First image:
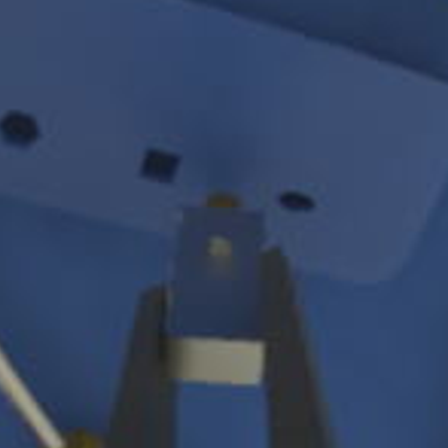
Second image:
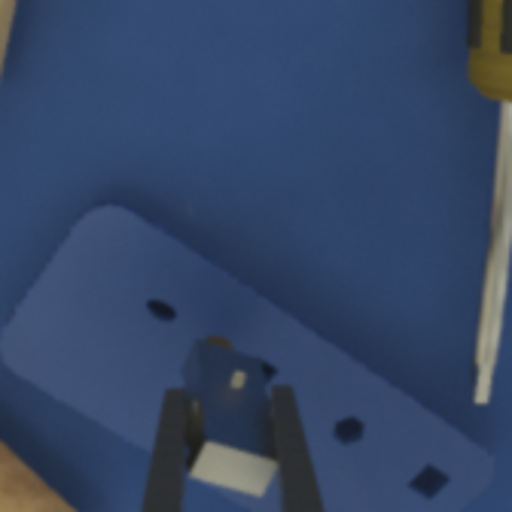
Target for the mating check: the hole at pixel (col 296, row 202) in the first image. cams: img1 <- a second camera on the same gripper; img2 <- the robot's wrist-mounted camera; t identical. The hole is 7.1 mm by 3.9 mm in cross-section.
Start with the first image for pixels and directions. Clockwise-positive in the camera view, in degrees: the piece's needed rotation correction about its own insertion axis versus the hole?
14°

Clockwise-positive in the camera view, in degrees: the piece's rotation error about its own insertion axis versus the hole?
-14°

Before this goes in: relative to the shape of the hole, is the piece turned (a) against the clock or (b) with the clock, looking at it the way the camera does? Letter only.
a

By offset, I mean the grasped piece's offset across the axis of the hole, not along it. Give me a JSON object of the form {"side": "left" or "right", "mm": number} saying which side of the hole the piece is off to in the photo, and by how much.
{"side": "left", "mm": 13.0}

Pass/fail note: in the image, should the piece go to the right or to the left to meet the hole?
To the right

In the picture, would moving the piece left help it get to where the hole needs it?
No

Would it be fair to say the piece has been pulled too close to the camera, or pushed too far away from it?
pulled

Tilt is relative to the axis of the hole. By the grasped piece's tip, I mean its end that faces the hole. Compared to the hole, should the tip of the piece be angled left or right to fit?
Left.

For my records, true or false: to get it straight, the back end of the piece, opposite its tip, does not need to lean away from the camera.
False

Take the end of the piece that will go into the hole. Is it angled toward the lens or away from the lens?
Away from the lens

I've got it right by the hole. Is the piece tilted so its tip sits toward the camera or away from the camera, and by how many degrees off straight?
Tip away from the camera, 2°

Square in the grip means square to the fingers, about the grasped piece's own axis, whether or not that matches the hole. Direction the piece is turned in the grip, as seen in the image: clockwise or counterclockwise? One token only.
clockwise

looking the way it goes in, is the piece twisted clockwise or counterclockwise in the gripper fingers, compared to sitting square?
clockwise
